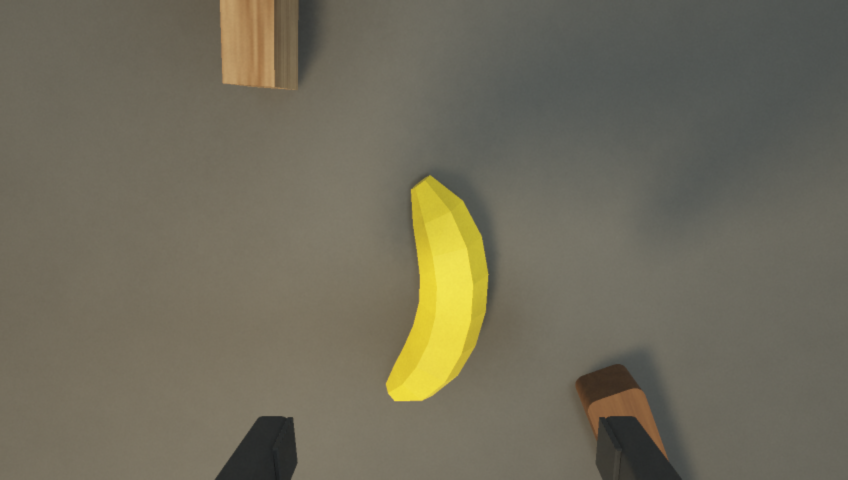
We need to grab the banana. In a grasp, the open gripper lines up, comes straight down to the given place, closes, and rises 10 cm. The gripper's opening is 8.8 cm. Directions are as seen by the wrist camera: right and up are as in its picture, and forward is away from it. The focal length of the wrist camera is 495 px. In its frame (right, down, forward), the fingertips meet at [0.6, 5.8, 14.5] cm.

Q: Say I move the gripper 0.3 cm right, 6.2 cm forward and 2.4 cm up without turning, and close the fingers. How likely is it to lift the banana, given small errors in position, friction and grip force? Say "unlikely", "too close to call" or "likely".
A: too close to call

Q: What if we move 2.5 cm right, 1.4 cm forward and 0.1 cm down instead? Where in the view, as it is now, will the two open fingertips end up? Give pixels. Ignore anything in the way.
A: [383, 423] and [659, 424]
